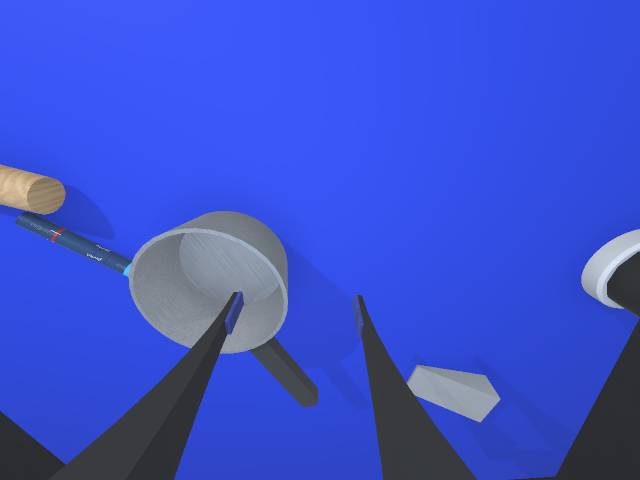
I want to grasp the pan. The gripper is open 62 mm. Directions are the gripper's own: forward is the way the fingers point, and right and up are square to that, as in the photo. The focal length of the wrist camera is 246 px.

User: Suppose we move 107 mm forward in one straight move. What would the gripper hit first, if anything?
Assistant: The pan
